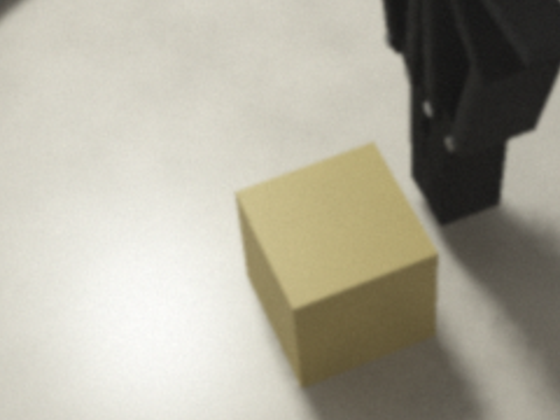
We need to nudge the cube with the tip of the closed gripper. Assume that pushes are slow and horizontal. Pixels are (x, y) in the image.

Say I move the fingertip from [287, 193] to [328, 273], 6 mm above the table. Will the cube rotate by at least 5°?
No.

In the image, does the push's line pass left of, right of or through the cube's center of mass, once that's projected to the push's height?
Through it

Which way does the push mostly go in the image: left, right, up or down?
down
